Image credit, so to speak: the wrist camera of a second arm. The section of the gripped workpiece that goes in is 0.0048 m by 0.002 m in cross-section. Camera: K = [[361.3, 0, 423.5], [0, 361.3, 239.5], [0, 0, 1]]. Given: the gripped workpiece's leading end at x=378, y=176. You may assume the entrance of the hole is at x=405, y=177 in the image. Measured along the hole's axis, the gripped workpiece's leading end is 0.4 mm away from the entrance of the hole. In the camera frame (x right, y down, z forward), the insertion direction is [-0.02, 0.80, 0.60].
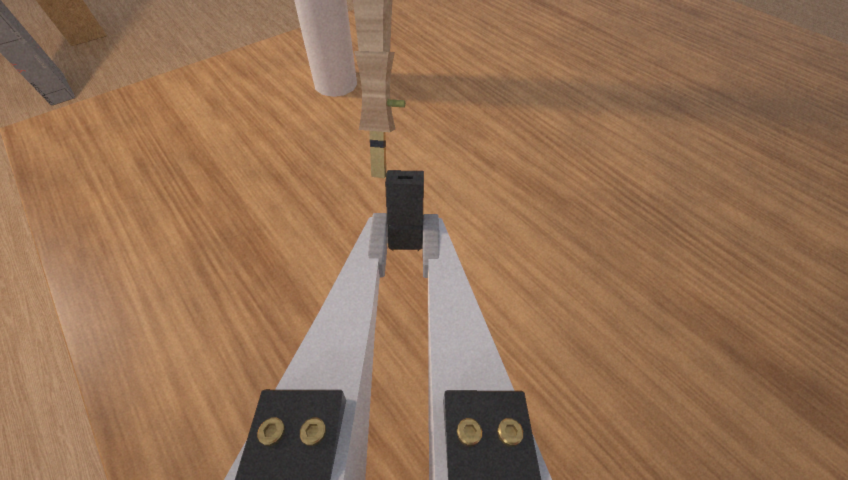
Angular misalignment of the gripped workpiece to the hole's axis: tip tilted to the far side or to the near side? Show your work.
Tip at x=378, y=176
30 mm back along its center line: x=375, y=81
If it were straight, that would be at x=373, y=84
The difference has a component of 4.2 px to the far side
At about 0.87 px/mm, that's 4.2 / 0.87 = 4.8 mm
Its back end leans asin(4.8 / 30) = 9° that way, so its tip points to the near side
Answer: Near side
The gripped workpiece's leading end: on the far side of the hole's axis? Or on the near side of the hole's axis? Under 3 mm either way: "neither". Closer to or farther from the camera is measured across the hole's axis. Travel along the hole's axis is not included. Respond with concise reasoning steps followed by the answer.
Tip at x=378, y=176, hole at x=405, y=177
Gap along the axis ≈ 0.4 mm
Pushed straight in, it lands at x=379, y=177
Its miss has a component of 0.4 px to the near side
Scale that way ≈ 1.35 px/mm
Offset = 0.4 / 1.35 = 0.3 mm
Answer: neither
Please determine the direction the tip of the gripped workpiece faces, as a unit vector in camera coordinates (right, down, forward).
[-0.03, 0.88, 0.47]
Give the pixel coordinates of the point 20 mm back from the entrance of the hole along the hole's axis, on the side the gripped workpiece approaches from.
x=404, y=119
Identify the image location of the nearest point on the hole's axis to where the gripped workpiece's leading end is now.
x=405, y=175
